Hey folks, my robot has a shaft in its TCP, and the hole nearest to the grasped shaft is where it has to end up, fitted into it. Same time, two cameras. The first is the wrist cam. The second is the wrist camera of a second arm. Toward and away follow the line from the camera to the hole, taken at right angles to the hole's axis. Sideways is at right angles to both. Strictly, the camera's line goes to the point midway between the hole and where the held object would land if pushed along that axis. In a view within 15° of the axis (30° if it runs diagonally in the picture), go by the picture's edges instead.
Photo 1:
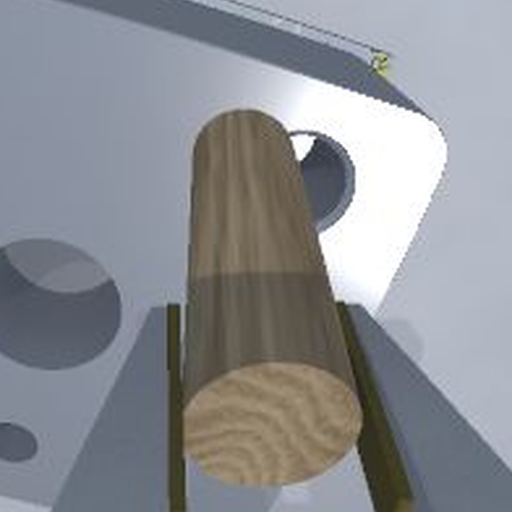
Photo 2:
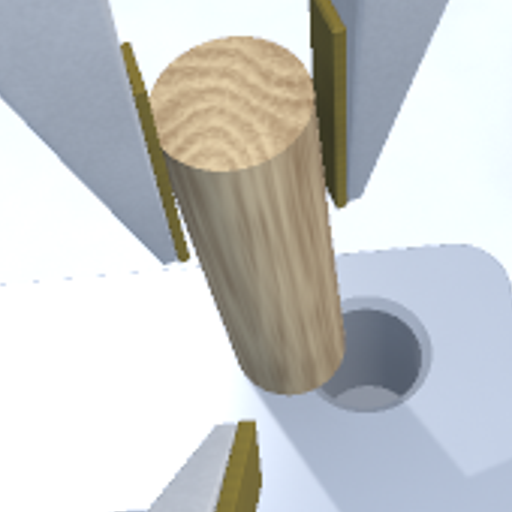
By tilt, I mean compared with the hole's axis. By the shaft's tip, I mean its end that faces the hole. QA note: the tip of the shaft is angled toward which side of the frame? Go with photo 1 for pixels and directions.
Right

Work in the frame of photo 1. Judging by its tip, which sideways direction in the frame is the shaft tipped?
Right

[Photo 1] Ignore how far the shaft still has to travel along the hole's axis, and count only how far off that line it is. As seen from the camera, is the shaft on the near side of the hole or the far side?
near

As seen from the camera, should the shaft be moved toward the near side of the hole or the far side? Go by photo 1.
far

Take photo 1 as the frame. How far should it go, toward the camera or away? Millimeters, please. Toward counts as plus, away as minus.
-12.0 mm

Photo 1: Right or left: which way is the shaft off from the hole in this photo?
It's off to the left.

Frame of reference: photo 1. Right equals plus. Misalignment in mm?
-9.6 mm

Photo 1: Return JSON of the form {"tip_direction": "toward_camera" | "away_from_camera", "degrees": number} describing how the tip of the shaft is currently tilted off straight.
{"tip_direction": "toward_camera", "degrees": 3}

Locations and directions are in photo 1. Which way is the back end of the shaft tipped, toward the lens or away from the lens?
Away from the lens

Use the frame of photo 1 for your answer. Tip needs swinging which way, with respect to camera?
Away from the camera.
